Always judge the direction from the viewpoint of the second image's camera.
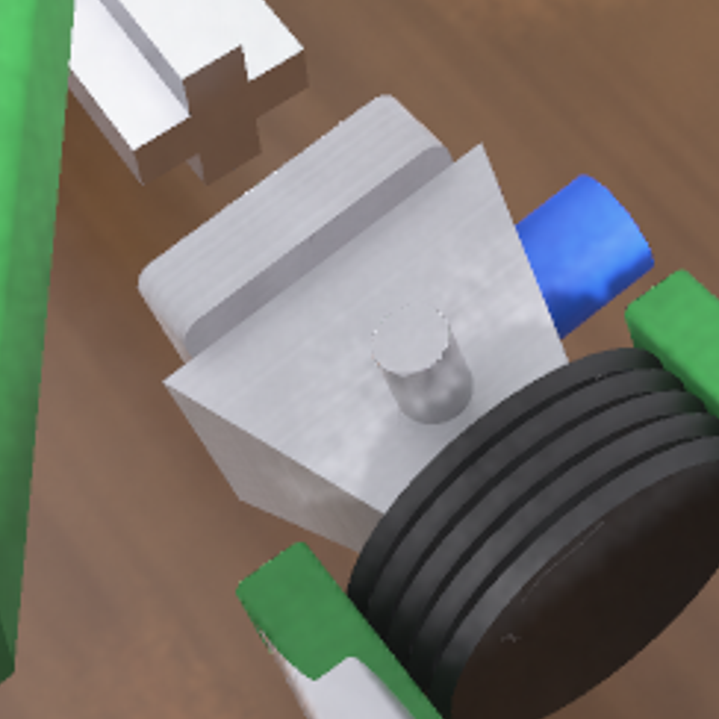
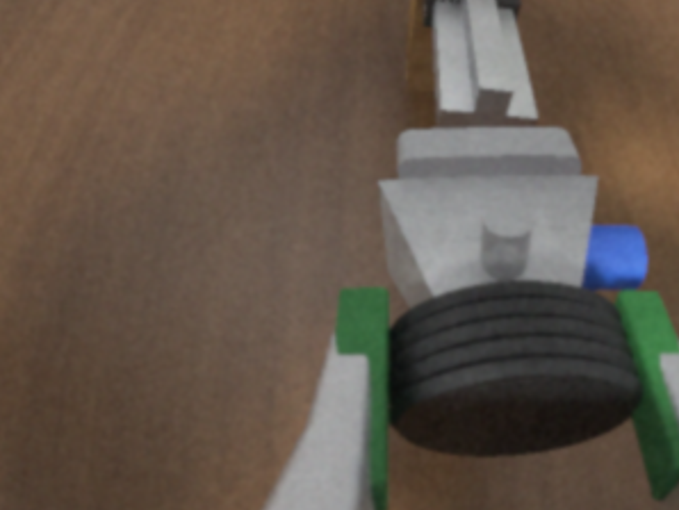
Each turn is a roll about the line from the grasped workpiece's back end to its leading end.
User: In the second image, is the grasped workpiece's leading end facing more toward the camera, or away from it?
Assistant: away

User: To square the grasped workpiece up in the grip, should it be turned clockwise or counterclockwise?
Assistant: clockwise
